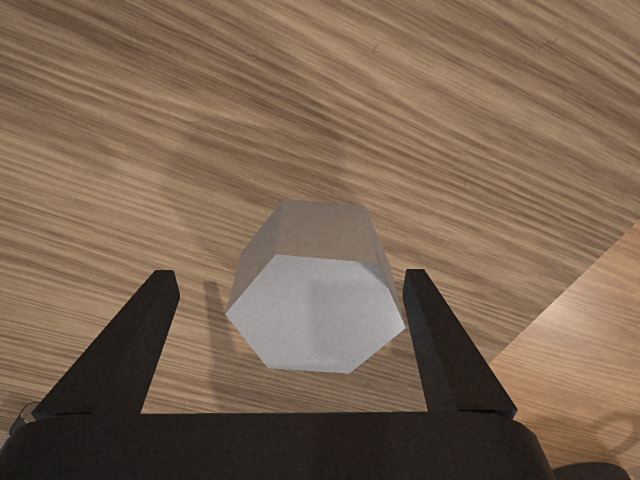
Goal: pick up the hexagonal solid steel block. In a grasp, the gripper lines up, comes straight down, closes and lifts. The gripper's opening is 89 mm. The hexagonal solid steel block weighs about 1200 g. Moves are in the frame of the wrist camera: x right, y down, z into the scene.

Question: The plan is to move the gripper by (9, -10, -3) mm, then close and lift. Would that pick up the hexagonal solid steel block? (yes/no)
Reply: no

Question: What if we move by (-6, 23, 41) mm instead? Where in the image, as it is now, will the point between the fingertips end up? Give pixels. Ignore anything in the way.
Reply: (285, 320)
